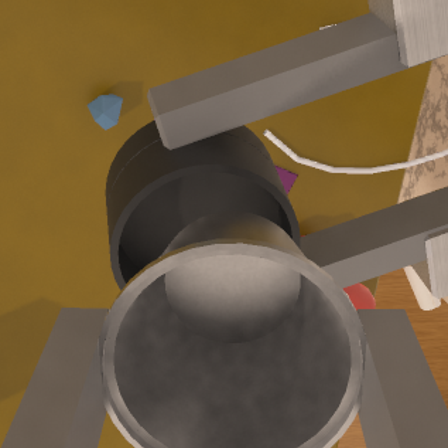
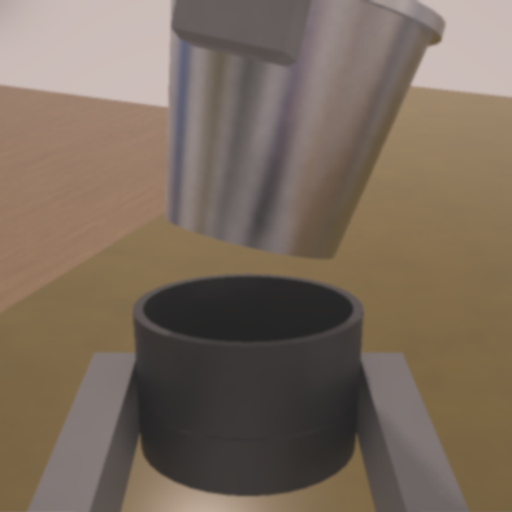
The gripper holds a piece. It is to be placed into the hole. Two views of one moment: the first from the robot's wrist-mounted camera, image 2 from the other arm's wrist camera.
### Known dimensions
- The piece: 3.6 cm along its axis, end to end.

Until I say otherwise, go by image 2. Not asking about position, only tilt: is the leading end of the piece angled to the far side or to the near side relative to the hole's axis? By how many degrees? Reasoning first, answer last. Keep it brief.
If it were straight, the piece would be seen about 77° from end-on
It's seen about 83° from end-on
Its tail end leans 83 - 77 = 6° to the far side, so its leading end points to the near side
So: near side, 6 degrees

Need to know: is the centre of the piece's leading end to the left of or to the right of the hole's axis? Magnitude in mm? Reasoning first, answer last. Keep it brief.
Leading end at [250, 235], hole at [248, 305]
Gap along the axis ≈ 12.8 mm
Pushed straight in, it lands at [250, 311]
Its miss has a component of 2.0 px right
Scale that way ≈ 5.92 px/mm
Offset = 2.0 / 5.92 = 0.3 mm
So: right, 0.3 mm

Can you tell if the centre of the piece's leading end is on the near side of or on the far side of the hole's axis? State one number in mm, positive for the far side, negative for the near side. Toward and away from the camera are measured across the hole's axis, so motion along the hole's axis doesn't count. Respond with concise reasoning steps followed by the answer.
Image 2: leading end at [250, 235], hole at [248, 305]
Image 1: leading end at [232, 280], hole at [206, 252]
Let g be the gap along the axis, d the offset away from image 2's camera, and s the offset to the right in image 2
s ≈ 0.3 mm
In image 2 it looks 11.1 mm out along the axis: 0.95 g + 0.31 d = 11.1
In image 1 it looks 3.6 mm across the axis (right is positive): -1.0 d - 0.07 s = 3.6
Solving: g = 12.9 mm, d = -3.6 mm
So: -3.6

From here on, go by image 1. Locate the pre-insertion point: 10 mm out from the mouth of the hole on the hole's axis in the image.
[213, 279]

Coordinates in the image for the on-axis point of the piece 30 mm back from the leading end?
[232, 354]

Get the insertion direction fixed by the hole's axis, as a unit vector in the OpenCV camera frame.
[-0.14, -0.60, 0.79]

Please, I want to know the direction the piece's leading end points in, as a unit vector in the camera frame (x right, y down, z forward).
[0.02, -0.44, 0.90]

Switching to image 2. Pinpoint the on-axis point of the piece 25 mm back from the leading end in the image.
[287, 73]

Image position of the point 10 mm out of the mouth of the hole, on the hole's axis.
[248, 247]

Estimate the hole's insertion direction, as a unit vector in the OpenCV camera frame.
[0.00, 0.92, 0.39]

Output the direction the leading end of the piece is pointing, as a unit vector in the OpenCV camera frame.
[-0.22, 0.93, 0.29]

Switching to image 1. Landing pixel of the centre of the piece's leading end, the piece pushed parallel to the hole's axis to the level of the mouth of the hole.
[222, 245]

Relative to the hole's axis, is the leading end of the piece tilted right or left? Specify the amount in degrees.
right, 6 degrees

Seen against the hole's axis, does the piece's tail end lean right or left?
left
